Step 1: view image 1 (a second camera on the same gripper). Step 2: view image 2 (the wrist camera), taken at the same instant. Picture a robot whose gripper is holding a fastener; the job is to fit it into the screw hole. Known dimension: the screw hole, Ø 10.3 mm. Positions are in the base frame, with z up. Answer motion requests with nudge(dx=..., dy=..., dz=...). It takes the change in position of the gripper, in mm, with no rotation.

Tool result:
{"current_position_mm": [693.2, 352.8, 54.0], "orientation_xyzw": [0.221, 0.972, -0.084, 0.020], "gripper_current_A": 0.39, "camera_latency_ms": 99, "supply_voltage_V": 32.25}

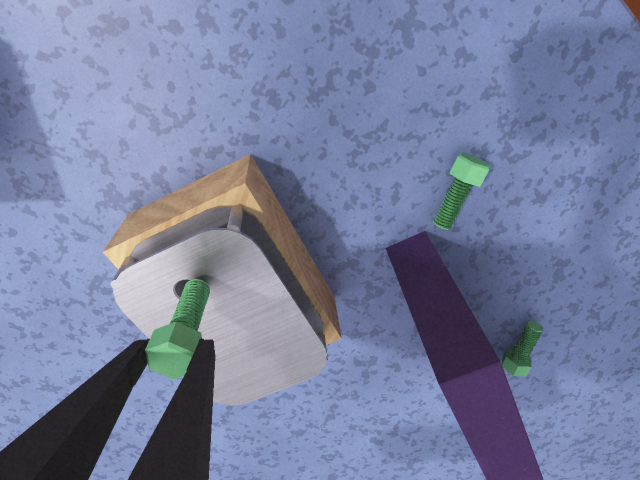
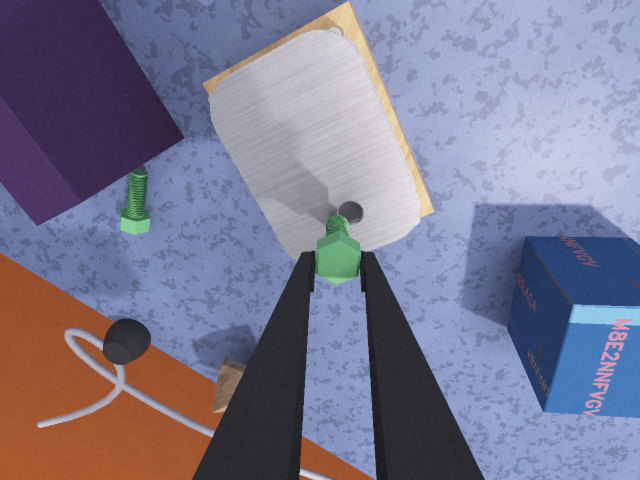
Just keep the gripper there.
nudge(dx=0.0, dy=0.0, dz=0.0)
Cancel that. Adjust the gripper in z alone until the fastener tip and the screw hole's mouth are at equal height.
nudge(dx=0.0, dy=0.0, dz=-3.9)
